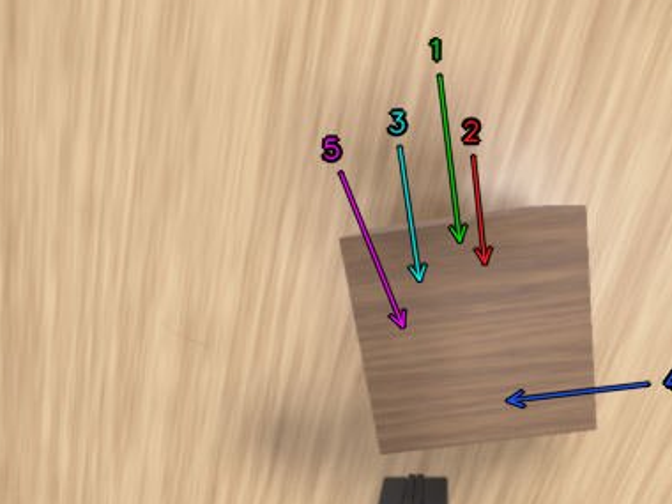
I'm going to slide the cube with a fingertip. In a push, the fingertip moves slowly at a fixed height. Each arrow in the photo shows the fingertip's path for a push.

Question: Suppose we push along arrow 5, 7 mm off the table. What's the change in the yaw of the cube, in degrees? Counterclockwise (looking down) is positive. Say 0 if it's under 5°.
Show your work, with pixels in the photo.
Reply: The push goes from (340, 172) to (402, 326).
In the photo, it goes mostly down.
The center of mass is at (468, 311). Projected to the push's height, it's at (465, 297).
The push's line passes left of the center of mass.
Pushing down, left of the center of mass, turns it counterclockwise.
Answer: 41
